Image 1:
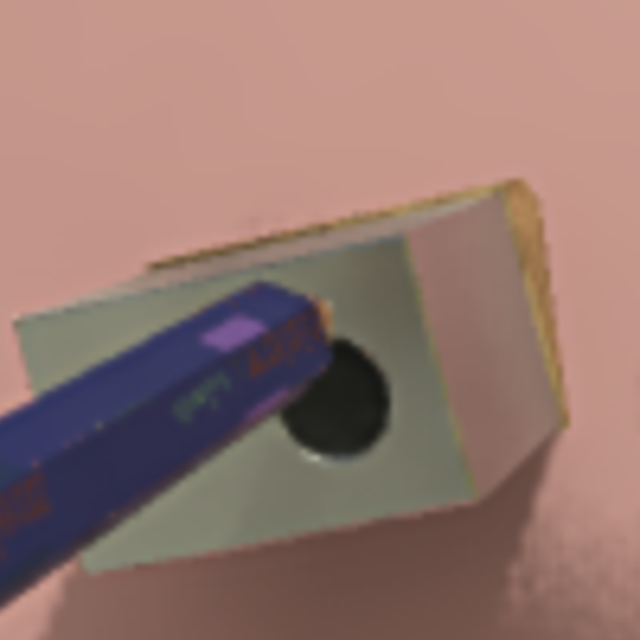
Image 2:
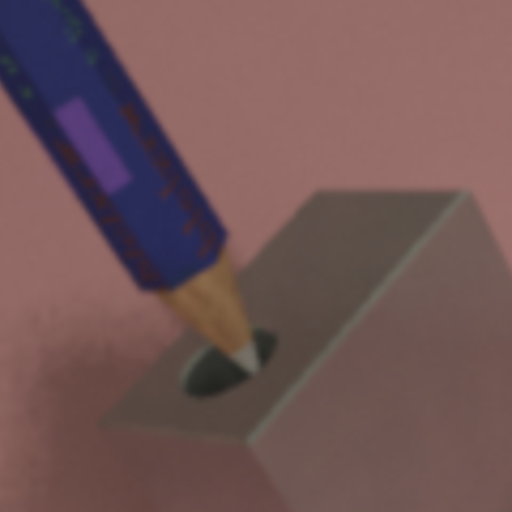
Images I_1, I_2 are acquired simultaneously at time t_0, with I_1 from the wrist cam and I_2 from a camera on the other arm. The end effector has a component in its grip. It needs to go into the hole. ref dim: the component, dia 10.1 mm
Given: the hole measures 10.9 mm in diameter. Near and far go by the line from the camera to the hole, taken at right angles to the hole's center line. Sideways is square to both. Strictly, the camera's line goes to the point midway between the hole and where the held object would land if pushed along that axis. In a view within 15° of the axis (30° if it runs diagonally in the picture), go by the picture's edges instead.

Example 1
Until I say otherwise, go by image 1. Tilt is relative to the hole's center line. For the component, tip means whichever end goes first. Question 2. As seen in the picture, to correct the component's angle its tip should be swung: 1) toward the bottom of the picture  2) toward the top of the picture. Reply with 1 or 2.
1

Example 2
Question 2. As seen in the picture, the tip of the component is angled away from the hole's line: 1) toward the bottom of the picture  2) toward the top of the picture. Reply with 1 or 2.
2

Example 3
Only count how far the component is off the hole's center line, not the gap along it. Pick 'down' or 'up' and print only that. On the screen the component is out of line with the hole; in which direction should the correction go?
down

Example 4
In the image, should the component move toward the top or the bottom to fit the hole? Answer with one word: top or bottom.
bottom

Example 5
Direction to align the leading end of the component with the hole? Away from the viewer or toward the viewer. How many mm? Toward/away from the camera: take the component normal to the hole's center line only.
away, 4.8 mm

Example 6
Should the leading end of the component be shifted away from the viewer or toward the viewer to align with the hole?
away
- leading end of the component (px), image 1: [328, 308]
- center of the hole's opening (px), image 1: [330, 399]
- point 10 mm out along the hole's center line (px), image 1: [293, 422]
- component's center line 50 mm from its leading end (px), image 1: [93, 453]
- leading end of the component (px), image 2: [255, 370]
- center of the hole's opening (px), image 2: [228, 360]
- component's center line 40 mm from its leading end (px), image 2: [27, 21]
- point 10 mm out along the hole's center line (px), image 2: [180, 285]
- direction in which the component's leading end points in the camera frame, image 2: [0.42, 0.74, 0.52]
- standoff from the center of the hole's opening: 1.8 mm
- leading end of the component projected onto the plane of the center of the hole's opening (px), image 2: [263, 383]
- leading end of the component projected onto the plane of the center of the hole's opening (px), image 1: [335, 304]

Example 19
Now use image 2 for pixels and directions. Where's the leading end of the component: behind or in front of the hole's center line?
in front

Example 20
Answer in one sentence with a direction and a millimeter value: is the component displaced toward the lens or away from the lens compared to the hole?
It is displaced 8.3 mm toward the lens.
